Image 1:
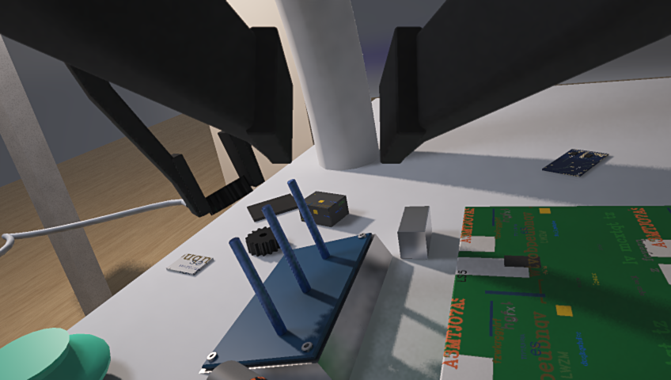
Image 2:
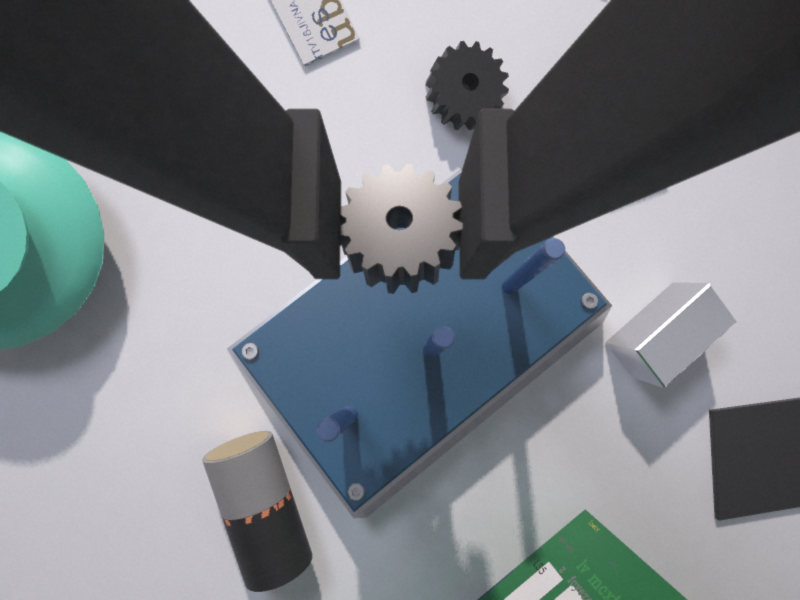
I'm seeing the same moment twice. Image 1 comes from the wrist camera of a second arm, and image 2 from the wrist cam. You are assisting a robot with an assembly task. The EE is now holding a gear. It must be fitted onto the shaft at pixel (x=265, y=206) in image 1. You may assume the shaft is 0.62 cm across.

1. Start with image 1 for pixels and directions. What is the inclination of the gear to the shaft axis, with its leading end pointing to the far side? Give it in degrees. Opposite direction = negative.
-11

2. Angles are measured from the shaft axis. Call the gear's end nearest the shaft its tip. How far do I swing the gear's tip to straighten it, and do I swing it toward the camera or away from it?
11°, away from the camera

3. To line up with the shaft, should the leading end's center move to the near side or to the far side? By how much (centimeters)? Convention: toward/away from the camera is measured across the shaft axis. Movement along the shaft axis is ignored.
near side, 2.18 cm

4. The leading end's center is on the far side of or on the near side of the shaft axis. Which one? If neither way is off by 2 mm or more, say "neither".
far side

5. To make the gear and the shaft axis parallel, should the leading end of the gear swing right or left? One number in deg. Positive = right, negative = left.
-5

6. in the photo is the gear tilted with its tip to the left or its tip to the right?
right
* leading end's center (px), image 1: (232, 203)
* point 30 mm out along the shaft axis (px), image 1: (243, 162)
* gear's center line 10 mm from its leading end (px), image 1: (224, 189)
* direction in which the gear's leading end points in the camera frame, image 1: [0.50, 0.86, 0.11]
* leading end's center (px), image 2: (400, 239)
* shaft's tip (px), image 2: (443, 337)
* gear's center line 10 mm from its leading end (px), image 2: (399, 221)
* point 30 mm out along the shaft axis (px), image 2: (455, 327)
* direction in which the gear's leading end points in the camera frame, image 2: [0.03, 0.34, 0.94]
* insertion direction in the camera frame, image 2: [0.00, 0.14, 0.99]
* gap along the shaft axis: 0.58 cm
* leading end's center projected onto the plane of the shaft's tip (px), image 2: (400, 244)
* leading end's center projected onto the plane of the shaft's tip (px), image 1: (236, 210)

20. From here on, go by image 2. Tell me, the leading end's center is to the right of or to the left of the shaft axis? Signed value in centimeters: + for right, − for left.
-1.15
